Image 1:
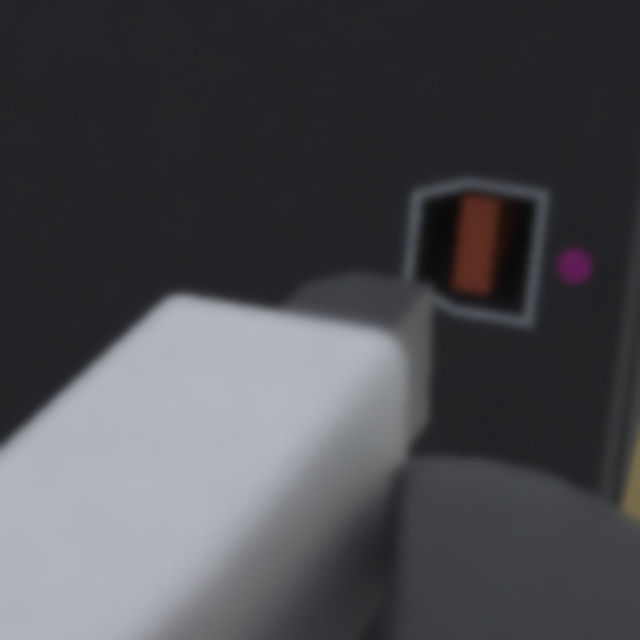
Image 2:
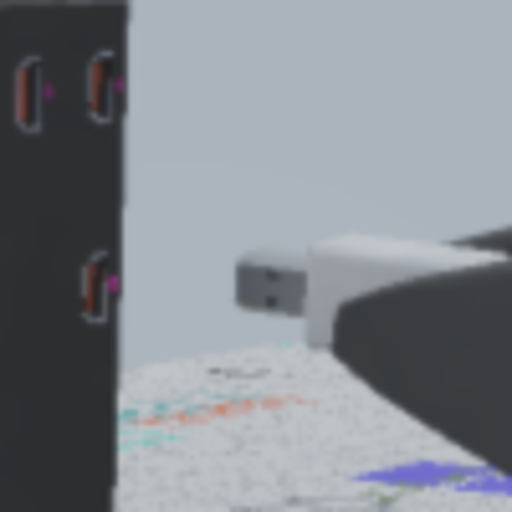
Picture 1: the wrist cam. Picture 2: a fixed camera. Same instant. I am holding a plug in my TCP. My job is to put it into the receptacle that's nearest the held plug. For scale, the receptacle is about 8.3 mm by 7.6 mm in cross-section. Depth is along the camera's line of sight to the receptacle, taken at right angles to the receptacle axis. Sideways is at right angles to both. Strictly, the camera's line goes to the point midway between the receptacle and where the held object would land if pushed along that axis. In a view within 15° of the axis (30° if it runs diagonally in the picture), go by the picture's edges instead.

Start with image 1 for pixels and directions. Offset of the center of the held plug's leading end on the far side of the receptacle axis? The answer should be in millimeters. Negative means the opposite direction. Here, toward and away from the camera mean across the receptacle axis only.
-1.8

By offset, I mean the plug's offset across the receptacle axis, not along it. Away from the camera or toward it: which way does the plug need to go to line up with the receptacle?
away

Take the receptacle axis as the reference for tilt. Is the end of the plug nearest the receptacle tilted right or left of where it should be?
right

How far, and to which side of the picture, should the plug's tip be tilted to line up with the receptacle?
7° to the left

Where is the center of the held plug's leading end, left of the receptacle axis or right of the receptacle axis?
Left

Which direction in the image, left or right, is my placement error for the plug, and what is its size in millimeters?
Left, 3.2 mm

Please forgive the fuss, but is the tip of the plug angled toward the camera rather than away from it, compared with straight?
Yes

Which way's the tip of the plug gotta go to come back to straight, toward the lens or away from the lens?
Away

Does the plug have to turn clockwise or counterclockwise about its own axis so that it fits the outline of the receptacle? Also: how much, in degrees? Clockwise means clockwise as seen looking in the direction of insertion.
Clockwise, 4°

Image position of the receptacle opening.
(474, 248)

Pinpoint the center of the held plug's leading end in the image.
(367, 340)

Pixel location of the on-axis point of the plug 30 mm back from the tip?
(119, 627)

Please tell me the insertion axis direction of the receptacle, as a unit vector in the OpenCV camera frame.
[0.16, -0.23, 0.96]

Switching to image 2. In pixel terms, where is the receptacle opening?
(95, 288)

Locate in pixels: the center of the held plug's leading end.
(247, 279)

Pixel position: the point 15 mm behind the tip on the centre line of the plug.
(347, 293)

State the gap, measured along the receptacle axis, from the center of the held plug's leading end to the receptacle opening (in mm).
22.4 mm

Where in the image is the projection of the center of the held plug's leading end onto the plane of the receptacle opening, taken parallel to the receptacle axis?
(89, 269)

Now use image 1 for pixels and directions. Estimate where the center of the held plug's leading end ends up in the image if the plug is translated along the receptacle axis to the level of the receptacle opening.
(440, 203)
